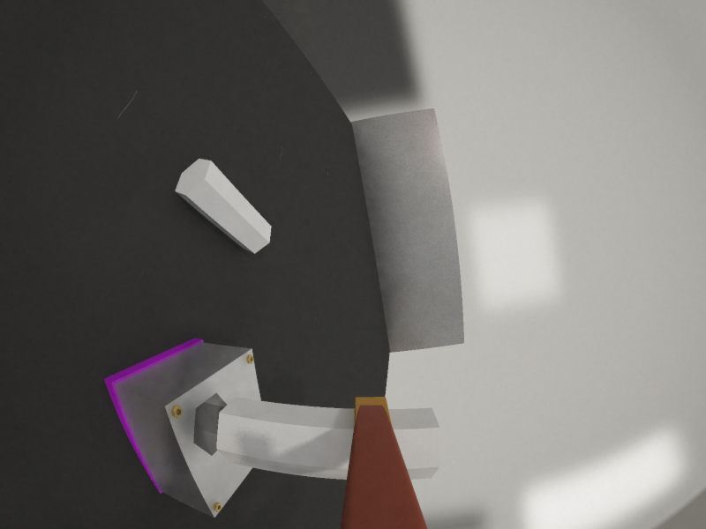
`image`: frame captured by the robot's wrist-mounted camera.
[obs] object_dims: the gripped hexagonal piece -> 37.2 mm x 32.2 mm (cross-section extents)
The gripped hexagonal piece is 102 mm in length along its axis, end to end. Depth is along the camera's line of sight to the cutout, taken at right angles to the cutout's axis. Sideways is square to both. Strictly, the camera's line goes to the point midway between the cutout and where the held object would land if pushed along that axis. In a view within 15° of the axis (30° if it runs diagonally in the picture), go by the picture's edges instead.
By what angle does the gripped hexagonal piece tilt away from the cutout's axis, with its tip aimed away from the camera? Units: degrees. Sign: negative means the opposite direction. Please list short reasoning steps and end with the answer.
If it were straight, the gripped hexagonal piece would be seen about 57° from end-on
It's seen about 64° from end-on
Its rear end leans 64 - 57 = 7° further from the camera, so its tip points nearer to the camera
Final answer: -7
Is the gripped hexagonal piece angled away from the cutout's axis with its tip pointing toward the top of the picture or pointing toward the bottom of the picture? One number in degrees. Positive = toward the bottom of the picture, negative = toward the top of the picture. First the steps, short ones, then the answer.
Tip at [232, 430]
50 mm back along its center line: [325, 443]
If it were straight, that would be at [322, 447]
The difference has a component of 4.9 px toward the top of the picture
At about 1.96 px/mm, that's 4.9 / 1.96 = 2.5 mm
Its rear end leans asin(2.5 / 50) = 3° that way, so its tip points toward the bottom of the picture
Final answer: 3
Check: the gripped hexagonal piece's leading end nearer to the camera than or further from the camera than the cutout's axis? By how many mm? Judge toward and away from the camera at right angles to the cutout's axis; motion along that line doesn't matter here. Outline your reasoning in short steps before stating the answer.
Tip at [232, 430], cutout at [213, 424]
Gap along the axis ≈ 12.8 mm
Pushed straight in, it lands at [213, 424]
Its miss has a component of 0.1 px further from the camera
Scale that way ≈ 1.08 px/mm
Offset = 0.1 / 1.08 = 0.1 mm
Final answer: Further, 0.1 mm
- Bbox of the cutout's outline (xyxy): [193, 394, 230, 454]
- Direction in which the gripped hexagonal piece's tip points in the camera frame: [-1.00, -0.01, 0.05]
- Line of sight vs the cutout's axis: 53°
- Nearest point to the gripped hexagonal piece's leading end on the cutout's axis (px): [232, 430]
